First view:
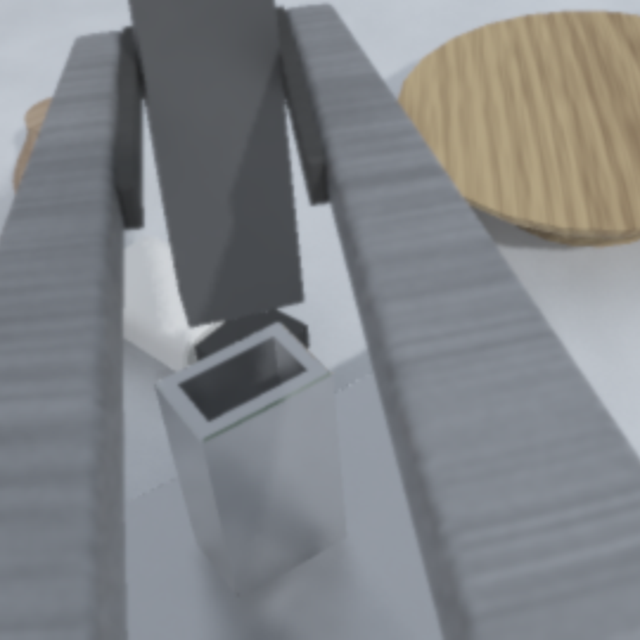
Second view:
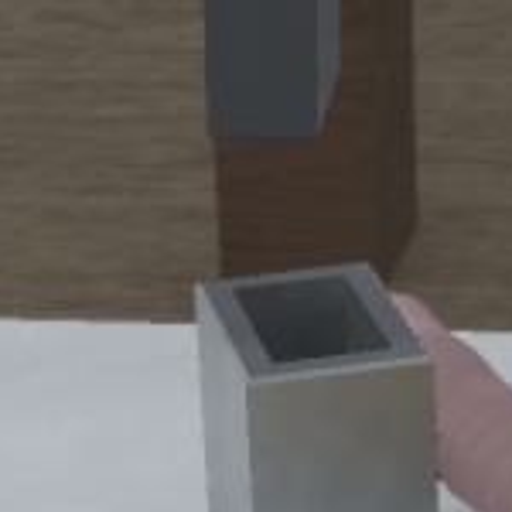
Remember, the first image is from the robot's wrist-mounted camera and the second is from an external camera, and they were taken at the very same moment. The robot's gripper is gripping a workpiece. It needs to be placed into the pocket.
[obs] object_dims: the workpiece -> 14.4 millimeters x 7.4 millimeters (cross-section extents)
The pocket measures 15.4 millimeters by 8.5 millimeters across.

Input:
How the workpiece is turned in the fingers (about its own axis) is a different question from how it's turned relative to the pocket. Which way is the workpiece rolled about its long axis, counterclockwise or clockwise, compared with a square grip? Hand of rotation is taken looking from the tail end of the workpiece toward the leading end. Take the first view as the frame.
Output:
Counterclockwise
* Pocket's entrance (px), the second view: (309, 317)
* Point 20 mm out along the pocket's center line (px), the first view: (223, 268)
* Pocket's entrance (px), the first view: (242, 377)
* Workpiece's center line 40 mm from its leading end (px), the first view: (200, 5)

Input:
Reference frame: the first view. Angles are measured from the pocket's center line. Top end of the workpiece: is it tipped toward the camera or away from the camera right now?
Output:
away

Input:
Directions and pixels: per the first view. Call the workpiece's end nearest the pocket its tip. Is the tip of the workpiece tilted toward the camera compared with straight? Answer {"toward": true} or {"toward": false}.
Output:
{"toward": true}
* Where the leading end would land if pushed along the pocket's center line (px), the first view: (254, 383)
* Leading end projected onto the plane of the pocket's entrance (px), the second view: (285, 324)
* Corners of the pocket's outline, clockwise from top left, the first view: (176, 384), (273, 336), (307, 370), (208, 422)
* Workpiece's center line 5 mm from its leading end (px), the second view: (274, 35)
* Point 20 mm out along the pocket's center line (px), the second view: (297, 38)

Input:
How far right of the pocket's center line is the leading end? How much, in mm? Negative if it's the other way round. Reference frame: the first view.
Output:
+1.4

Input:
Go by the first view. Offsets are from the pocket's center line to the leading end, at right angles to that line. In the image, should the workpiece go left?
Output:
Yes

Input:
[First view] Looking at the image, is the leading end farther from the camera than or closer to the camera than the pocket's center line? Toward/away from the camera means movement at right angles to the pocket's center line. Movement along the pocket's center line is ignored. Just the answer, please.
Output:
Closer

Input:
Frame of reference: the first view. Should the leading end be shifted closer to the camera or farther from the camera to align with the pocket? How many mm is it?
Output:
Farther, 1.5 mm

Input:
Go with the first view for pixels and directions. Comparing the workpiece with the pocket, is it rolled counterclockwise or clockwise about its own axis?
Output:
Clockwise

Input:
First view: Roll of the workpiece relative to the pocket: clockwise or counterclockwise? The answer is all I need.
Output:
Clockwise
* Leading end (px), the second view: (274, 107)
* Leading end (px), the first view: (240, 299)
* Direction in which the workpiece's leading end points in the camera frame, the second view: [0.05, 0.85, 0.52]

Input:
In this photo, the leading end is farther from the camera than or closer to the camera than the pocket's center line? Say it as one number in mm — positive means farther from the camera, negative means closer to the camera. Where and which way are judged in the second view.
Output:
-1.0
